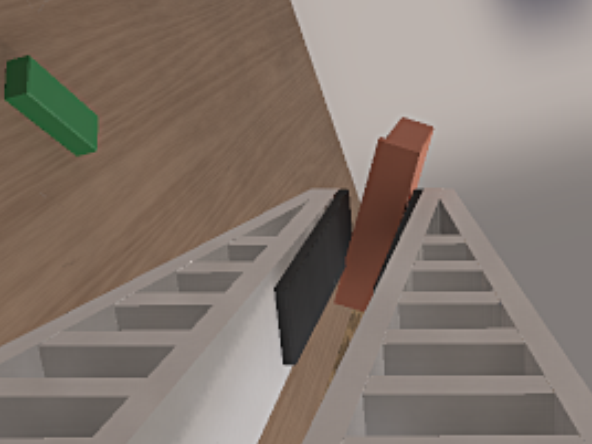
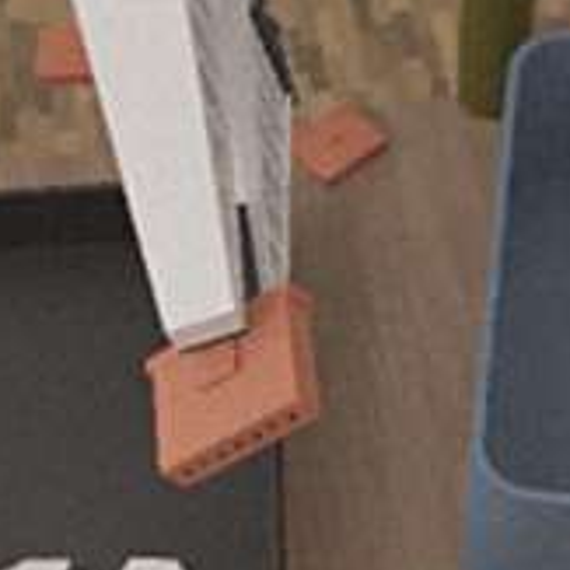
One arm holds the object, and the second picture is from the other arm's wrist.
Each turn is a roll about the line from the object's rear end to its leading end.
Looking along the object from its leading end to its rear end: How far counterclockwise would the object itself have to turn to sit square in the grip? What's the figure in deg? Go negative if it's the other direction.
-18
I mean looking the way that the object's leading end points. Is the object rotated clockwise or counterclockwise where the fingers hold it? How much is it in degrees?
clockwise, 18°
